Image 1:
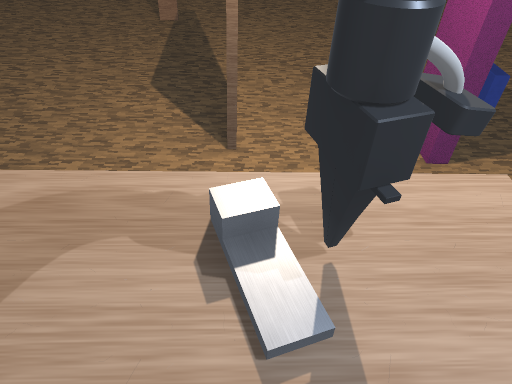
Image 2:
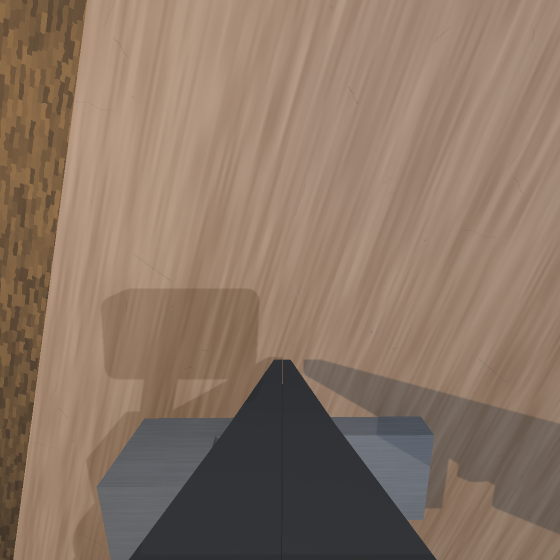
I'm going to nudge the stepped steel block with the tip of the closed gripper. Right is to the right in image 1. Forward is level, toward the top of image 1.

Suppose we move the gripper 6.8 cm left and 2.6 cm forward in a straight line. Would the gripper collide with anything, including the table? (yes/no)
yes
